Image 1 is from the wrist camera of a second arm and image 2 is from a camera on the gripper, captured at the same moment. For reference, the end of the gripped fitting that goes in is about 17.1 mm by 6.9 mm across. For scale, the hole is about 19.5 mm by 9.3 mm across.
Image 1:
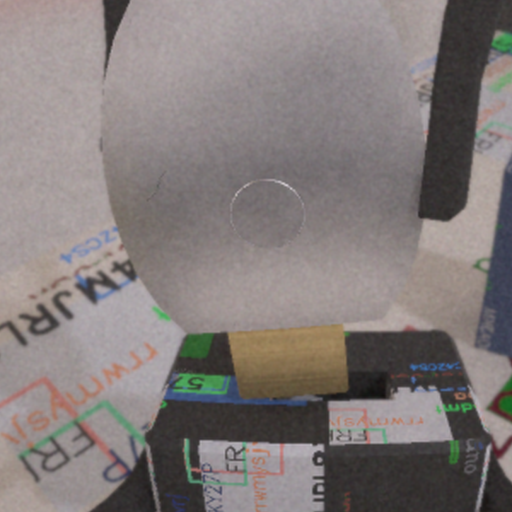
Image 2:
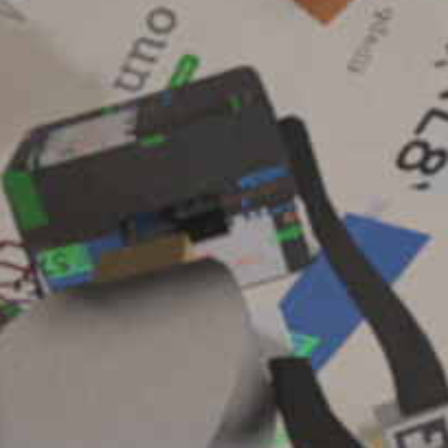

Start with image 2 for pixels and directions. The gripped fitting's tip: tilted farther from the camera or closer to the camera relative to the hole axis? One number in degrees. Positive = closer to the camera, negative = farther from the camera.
5
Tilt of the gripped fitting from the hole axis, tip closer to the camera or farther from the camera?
Closer
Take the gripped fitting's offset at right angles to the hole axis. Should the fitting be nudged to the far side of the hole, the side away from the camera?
No
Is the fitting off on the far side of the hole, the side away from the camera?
Yes
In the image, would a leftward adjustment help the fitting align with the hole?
No
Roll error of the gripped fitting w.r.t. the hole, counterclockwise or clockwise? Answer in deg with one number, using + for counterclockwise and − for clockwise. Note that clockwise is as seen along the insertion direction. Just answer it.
1
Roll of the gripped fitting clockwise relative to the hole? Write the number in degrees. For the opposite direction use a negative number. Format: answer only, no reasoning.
-1
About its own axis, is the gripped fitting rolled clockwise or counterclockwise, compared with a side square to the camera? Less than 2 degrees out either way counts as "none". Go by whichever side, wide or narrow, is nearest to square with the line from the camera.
Counterclockwise
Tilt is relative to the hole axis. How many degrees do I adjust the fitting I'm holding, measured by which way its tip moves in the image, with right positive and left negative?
-4°
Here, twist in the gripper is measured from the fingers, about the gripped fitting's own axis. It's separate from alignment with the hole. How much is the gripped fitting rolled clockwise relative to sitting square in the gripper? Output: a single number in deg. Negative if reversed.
-21
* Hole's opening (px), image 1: x=331, y=383
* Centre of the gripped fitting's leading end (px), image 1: x=294, y=383
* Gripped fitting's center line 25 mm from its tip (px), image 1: x=276, y=246
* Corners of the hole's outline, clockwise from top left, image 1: x=275, y=368, x=387, y=369, x=392, y=398, x=271, y=398
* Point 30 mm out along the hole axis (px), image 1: x=334, y=217
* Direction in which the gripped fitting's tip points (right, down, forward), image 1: [0.08, 0.97, 0.23]
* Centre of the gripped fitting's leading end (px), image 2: x=148, y=257
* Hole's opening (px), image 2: x=174, y=227
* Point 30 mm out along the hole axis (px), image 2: x=173, y=306
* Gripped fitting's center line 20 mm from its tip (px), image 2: x=137, y=319
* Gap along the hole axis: 2.4 mm
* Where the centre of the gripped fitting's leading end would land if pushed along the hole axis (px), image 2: x=149, y=252
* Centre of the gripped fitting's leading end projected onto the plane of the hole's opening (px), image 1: x=294, y=395
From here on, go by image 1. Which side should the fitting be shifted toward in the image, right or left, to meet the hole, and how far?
Right, 6.1 mm
